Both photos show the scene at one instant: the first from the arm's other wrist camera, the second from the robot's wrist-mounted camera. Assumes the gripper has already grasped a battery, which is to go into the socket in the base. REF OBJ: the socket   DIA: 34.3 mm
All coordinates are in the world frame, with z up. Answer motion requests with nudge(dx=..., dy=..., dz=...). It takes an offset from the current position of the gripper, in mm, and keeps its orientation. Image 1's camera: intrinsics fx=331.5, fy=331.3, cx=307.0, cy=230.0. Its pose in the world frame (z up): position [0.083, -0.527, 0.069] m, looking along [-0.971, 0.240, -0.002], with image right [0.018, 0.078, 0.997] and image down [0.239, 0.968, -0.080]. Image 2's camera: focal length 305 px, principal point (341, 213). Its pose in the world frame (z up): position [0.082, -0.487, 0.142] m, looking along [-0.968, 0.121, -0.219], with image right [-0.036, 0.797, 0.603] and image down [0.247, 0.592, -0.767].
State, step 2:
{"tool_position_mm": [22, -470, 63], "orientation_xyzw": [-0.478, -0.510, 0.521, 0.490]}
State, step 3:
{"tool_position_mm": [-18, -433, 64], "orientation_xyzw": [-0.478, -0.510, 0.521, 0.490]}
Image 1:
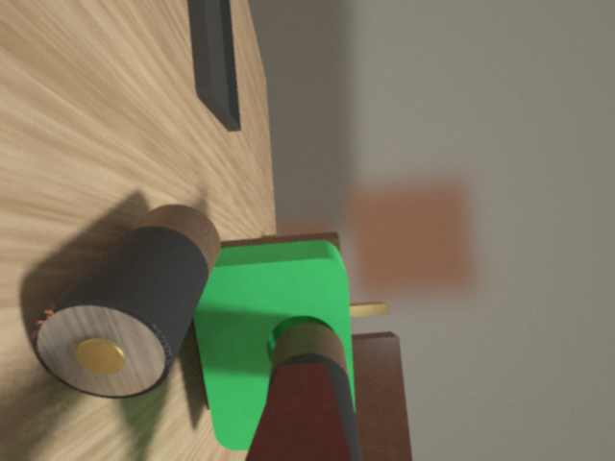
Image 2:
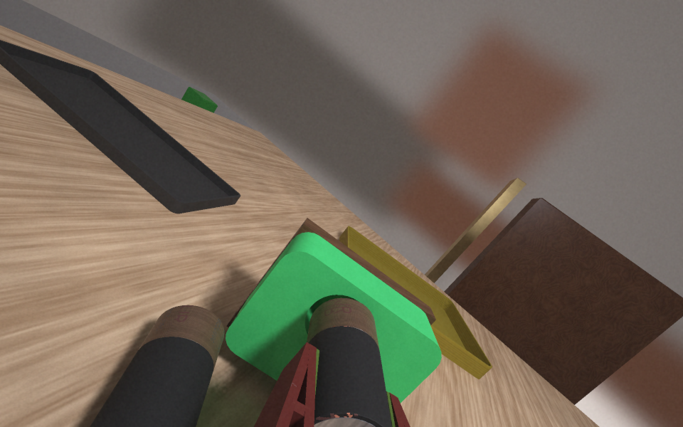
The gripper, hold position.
nudge(dx=0, dy=0, dz=0)

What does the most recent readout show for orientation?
[-0.478, -0.510, 0.521, 0.490]

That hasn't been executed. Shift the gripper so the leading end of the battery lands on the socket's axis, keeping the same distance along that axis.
nudge(dx=0, dy=-1, dz=-3)
